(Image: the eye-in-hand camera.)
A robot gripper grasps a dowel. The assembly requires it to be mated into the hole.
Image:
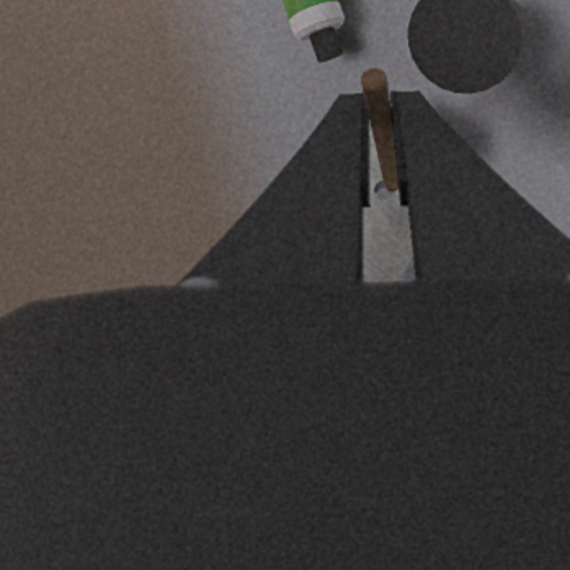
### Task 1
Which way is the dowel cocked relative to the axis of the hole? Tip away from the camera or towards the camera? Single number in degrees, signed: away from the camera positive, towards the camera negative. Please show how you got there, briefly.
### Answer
Tip at (392, 183)
50 mm back along its center line: (380, 117)
If it were straight, that would be at (387, 101)
The difference has a component of 15.8 px towards the camera
At about 3.89 px/mm, that's 15.8 / 3.89 = 4.1 mm
Its tail end leans asin(4.1 / 50) = 5° that way, so its tip points away from the camera
=> +5
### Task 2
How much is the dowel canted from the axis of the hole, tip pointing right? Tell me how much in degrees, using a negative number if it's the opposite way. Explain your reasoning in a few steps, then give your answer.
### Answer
Tip at (392, 183)
50 mm back along its center line: (380, 117)
If it were straight, that would be at (387, 101)
The difference has a component of 8.1 px left
At about 4.35 px/mm, that's 8.1 / 4.35 = 1.9 mm
Its tail end leans asin(1.9 / 50) = 2° that way, so its tip points right
=> +2
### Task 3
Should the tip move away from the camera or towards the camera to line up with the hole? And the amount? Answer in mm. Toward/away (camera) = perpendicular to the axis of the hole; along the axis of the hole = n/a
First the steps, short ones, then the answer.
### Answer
Tip at (392, 183), hole at (383, 189)
Gap along the axis ≈ 8.9 mm
Pushed straight in, it lands at (393, 194)
Its miss has a component of 4.7 px towards the camera
Scale that way ≈ 3.11 px/mm
Offset = 4.7 / 3.11 = 1.5 mm
=> 1.5 mm away
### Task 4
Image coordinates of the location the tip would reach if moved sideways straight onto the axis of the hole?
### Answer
(382, 179)
